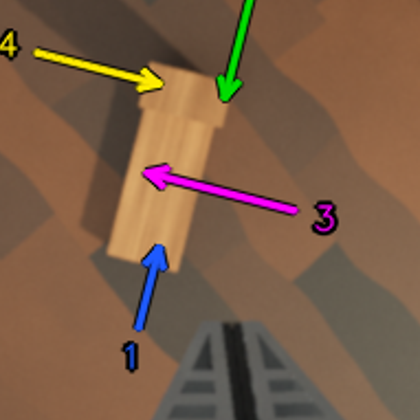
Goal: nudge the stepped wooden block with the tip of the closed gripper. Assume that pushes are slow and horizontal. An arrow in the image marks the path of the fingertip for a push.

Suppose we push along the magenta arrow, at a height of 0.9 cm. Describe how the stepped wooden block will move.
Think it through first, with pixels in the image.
The push goes from (294, 210) to (147, 172).
In the image, it goes mostly left.
The center of mass is at (173, 142).
The push's line passes below the center of mass.
Pushing left, below the center of mass, turns it clockwise.
Answer: It slides, and turns clockwise by about 40° (seen from above).
